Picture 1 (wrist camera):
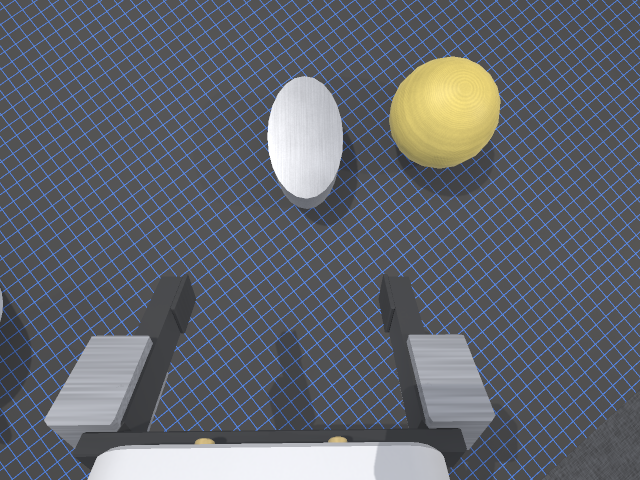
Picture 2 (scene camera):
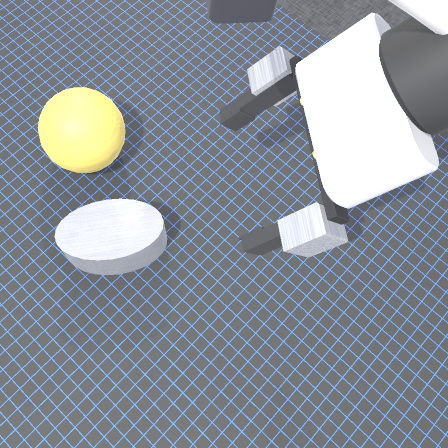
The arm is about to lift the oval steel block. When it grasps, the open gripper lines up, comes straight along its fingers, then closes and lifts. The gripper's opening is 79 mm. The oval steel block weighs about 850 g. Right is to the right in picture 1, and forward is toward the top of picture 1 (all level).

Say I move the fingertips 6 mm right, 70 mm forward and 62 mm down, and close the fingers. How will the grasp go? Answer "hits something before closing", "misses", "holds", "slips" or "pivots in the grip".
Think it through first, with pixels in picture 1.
Open fingertips: (240, 167) and (368, 168)
Their height above the table: 39 mm
Way in: clear.
The fingers overlap it by 4 mm from their tips.
They meet a corner or a slope.
That's too steep for friction to hold.
Answer: slips

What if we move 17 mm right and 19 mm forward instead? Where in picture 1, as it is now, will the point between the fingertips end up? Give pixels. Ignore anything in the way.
(326, 242)

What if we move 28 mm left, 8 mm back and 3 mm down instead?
(222, 304)

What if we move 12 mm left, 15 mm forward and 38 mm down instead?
(269, 254)

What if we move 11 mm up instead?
(285, 287)

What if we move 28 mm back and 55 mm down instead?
(293, 331)

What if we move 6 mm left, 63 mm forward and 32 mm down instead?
(281, 163)

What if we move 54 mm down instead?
(293, 281)

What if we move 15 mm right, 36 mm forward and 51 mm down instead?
(320, 218)
